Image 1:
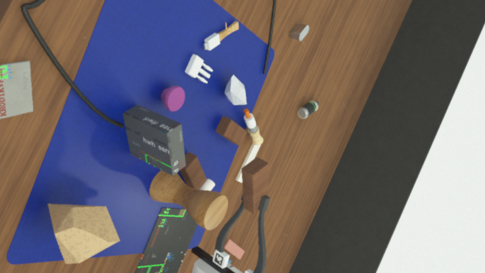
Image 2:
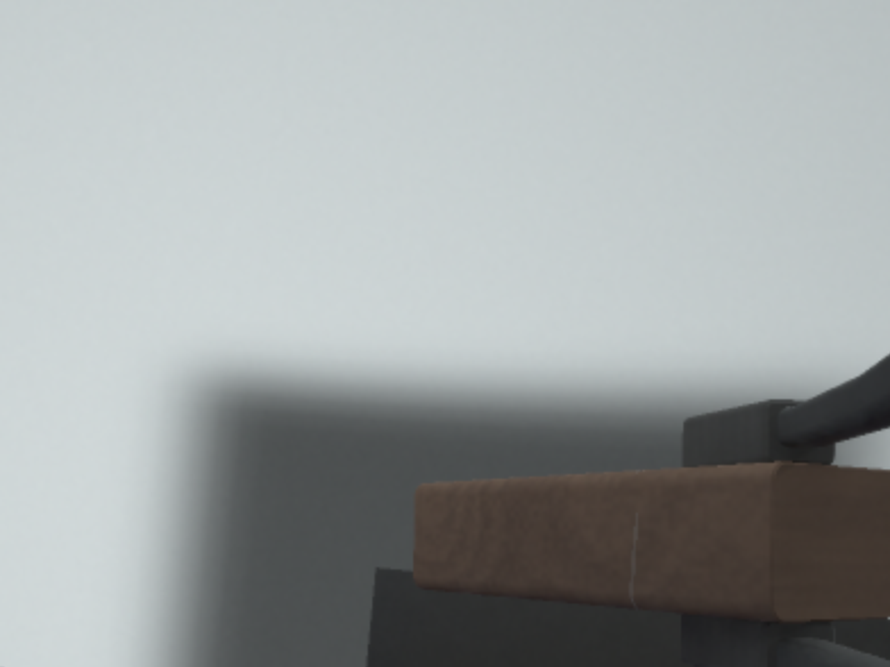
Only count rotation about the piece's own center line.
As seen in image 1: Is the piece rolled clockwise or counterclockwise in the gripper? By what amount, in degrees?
0 degrees
